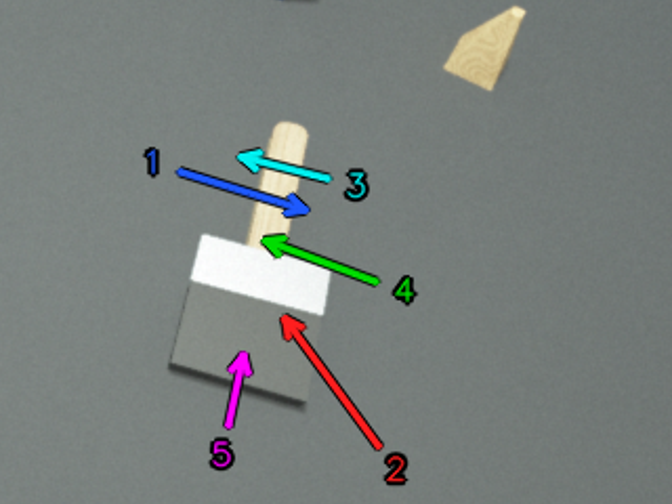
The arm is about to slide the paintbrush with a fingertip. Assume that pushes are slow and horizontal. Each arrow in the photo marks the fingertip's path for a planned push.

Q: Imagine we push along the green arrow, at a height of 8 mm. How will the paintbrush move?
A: It slides, and turns counterclockwise by about 25° (seen from above).
